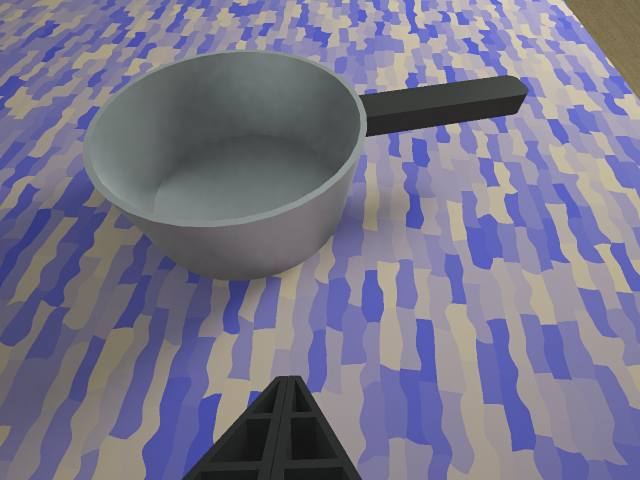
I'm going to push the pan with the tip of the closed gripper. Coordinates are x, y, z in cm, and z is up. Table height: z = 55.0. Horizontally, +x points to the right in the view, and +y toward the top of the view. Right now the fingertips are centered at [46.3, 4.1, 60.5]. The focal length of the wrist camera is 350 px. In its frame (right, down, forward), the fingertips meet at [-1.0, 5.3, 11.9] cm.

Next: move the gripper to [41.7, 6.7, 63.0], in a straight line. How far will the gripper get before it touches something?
All the way

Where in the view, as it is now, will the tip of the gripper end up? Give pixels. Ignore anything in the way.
[146, 292]

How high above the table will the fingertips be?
8.0 cm
